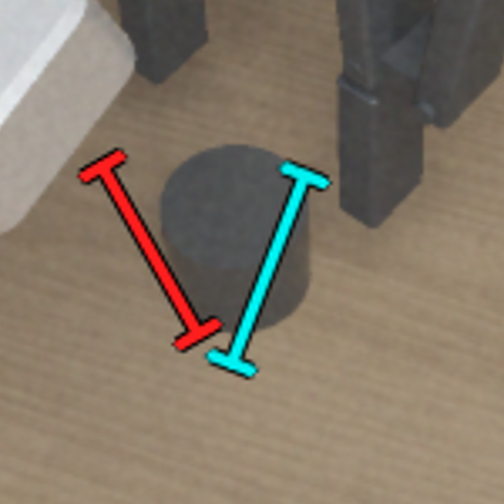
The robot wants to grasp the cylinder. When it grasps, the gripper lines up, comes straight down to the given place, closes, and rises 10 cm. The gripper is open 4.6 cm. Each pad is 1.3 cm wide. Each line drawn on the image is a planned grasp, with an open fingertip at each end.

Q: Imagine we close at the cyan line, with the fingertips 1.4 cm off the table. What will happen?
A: It's held firmly, and lifts cleanly.
